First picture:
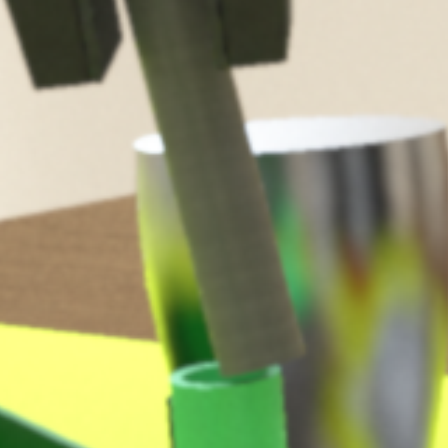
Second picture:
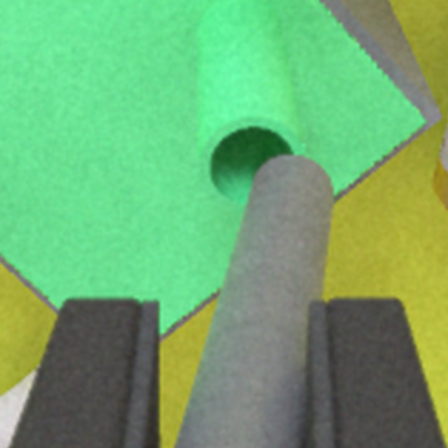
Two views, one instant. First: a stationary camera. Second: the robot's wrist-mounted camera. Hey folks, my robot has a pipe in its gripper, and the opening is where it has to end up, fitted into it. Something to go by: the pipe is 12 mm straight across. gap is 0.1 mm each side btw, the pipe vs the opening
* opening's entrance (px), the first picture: [224, 373]
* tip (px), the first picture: [263, 364]
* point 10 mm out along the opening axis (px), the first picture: [219, 303]
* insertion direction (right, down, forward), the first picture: [0.05, 0.99, 0.15]
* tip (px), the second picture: [292, 194]
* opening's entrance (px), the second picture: [252, 166]
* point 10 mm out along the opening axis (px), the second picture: [256, 204]
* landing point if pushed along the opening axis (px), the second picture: [291, 188]
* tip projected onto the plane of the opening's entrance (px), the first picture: [264, 376]

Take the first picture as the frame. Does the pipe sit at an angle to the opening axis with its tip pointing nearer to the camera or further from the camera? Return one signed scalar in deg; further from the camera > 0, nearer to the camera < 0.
-7

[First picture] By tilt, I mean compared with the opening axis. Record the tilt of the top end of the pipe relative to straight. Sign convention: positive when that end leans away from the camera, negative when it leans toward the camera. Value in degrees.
7°

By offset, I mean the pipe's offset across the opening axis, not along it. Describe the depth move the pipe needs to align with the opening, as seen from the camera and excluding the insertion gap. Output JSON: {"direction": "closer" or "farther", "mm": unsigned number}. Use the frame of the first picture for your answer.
{"direction": "farther", "mm": 4.1}

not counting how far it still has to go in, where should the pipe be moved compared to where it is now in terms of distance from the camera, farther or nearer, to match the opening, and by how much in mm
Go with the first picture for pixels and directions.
farther, 4.1 mm

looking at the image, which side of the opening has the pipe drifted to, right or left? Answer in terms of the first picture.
right

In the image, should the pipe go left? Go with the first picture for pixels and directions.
Yes

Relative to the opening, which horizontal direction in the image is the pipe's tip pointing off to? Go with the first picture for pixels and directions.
Right

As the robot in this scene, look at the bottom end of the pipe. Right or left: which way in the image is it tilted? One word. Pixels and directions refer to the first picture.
right
